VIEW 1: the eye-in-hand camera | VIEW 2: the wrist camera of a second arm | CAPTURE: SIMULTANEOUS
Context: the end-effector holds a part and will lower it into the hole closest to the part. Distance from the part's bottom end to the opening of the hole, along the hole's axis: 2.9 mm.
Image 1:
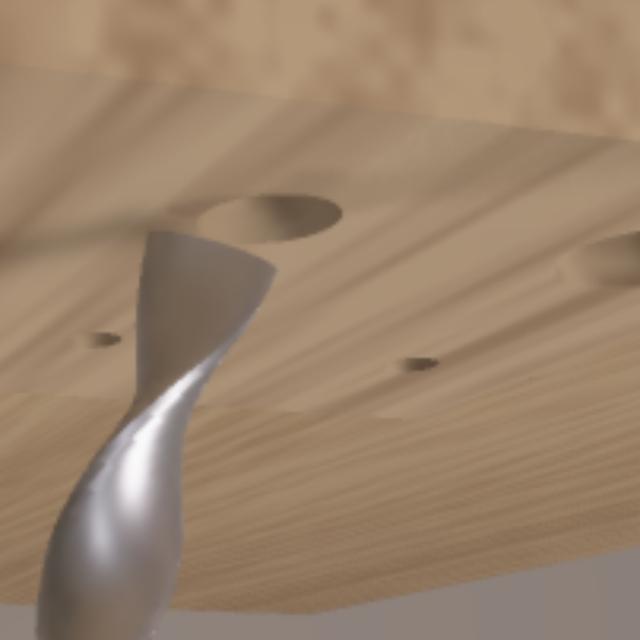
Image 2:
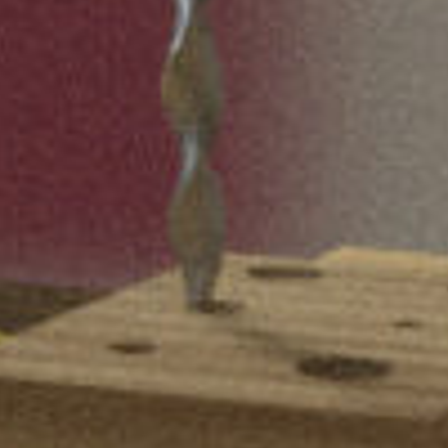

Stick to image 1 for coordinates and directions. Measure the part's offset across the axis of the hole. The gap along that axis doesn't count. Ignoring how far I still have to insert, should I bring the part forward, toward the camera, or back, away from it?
I should bring it back.
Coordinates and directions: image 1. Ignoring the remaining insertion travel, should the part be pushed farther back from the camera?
Yes.
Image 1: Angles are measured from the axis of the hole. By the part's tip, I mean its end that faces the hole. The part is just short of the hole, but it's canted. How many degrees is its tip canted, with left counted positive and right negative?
-18°
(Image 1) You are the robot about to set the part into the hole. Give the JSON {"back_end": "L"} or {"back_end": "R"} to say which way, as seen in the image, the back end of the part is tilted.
{"back_end": "L"}
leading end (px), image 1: (212, 251)
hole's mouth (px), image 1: (268, 219)
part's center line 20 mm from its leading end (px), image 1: (121, 535)
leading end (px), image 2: (199, 293)
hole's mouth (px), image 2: (216, 306)
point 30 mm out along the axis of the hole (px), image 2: (216, 111)
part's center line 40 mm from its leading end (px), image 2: (191, 45)
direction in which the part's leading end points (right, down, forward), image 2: [-0.08, 0.83, 0.54]
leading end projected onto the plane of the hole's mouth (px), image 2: (199, 312)
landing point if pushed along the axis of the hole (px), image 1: (211, 208)
